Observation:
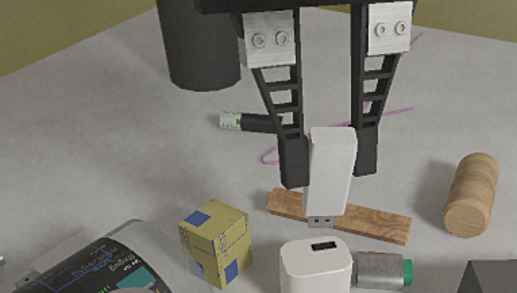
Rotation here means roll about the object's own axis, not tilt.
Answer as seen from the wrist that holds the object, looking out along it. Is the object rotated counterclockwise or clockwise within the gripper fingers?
clockwise

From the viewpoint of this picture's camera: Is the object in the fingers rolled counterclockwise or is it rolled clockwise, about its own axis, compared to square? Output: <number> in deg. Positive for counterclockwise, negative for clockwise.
-13.8
